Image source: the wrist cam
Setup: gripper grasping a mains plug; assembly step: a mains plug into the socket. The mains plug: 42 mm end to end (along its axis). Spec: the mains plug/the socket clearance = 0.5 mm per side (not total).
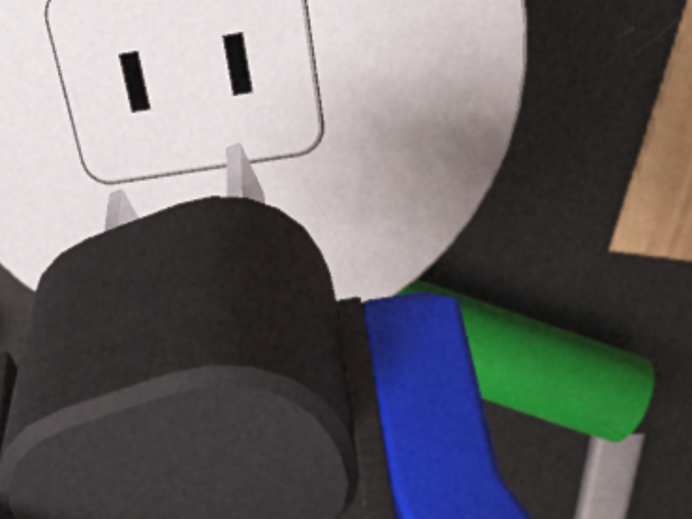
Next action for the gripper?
Tilt the mains plug's tail end 9 degrees left and 7 degrees towards the camera, pivoting on its leading end. Twist it 12 degrees clockwise, as seen from its tail end. Move the mains plug 5 mm left and 3 mm towards the camera. Then slide it straight in.
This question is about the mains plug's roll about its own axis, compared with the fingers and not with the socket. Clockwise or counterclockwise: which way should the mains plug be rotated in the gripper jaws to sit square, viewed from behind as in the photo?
Clockwise
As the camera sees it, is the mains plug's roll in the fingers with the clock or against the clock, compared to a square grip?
against the clock
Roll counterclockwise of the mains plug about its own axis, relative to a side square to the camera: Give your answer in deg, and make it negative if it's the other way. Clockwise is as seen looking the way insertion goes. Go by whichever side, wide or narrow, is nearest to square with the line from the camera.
26
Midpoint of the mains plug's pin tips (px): [186, 191]
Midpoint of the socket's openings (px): [185, 73]
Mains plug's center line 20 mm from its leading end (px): [182, 313]
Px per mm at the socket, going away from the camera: 8.2
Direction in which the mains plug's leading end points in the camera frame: [0.03, -0.66, 0.75]
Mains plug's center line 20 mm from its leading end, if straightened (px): [158, 278]
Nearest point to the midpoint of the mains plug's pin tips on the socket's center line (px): [151, 152]
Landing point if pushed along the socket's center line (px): [214, 106]
